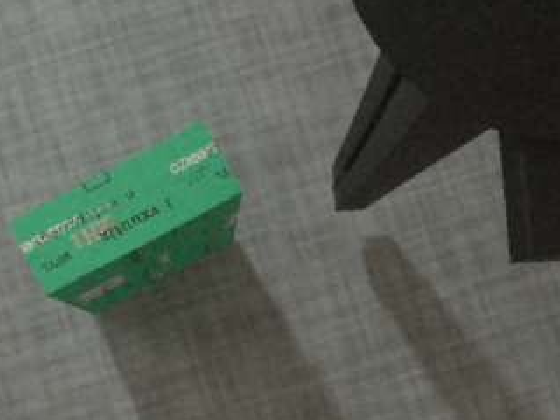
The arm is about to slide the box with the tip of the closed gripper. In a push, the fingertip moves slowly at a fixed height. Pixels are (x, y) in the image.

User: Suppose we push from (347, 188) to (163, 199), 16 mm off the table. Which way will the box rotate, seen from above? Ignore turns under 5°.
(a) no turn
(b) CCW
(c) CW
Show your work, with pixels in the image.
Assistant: In the image, it goes mostly left.
The center of mass is at (140, 233). Projected to the push's height, it's at (145, 243).
The push's line passes above the center of mass.
Pushing left, above the center of mass, turns it counterclockwise.
Answer: b
